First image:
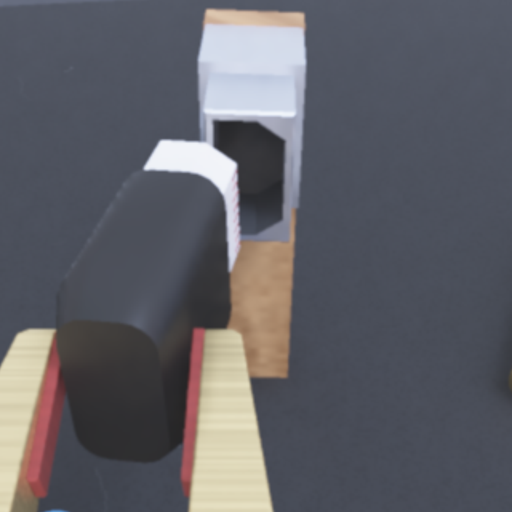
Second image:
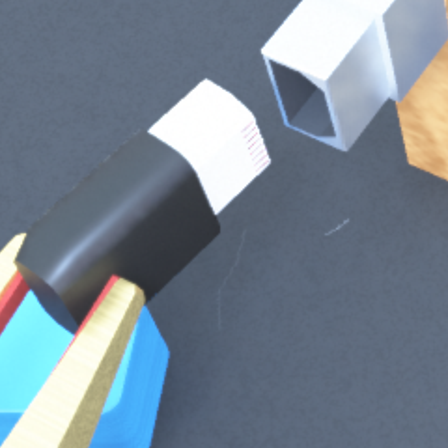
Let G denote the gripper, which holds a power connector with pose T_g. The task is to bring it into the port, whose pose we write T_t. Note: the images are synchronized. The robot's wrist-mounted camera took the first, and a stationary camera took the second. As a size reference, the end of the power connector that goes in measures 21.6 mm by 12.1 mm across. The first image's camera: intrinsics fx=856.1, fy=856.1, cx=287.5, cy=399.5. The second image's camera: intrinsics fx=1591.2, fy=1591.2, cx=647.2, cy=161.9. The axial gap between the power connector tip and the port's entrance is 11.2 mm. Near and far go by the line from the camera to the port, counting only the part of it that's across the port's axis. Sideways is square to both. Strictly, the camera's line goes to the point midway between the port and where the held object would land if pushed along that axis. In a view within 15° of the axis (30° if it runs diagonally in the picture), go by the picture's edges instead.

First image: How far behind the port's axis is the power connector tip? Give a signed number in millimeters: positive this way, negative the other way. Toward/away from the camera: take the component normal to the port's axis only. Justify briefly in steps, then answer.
The first image: tip at (202, 203), port at (249, 180)
The second image: tip at (241, 125), port at (304, 103)
Let g be the gap along the axis, d the offset away from the first image's camera, and s the offset to the right in the first image
s ≈ -7.6 mm
In the first image it looks 4.2 mm out along the axis: 0.45 g + 0.89 d + 0.05 s = 4.2
In the second image it looks 11.3 mm out along the axis: 0.9 g + 0.39 d - 0.18 s = 11.3
Solving: g = 11.3 mm, d = -0.6 mm
Answer: -0.6
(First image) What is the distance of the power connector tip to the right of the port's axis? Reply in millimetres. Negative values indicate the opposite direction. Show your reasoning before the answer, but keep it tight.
Tip at (202, 203), port at (249, 180)
Gap along the axis ≈ 11.2 mm
Pushed straight in, it lands at (206, 173)
Its miss has a component of 42.6 px to the left
Scale that way ≈ 5.63 px/mm
Offset = 42.6 / 5.63 = 7.6 mm
Answer: -7.6
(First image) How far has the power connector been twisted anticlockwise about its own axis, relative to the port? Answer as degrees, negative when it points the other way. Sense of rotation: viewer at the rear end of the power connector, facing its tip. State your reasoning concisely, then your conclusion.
Across its tip, its midline runs from (167, 201) to (238, 205)
Matched to the port, that would run from (167, 199) to (238, 207)
So it's rolled about 2° anticlockwise
Answer: +2
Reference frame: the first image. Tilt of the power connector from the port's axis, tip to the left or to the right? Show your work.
Tip at (202, 203)
50 mm back along its center line: (116, 393)
If it were straight, that would be at (176, 398)
The difference has a component of 60.6 px to the left
At about 8.16 px/mm, that's 60.6 / 8.16 = 7.4 mm
Its rear end leans asin(7.4 / 50) = 9° that way, so its tip points to the right
Answer: right
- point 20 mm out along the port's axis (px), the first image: (245, 237)
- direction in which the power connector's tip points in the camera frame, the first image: [0.14, -0.64, 0.75]
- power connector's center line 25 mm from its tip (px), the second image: (150, 209)
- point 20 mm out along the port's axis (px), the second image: (247, 175)
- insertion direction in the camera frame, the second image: [0.46, -0.73, 0.51]
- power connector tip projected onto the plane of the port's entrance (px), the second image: (272, 86)
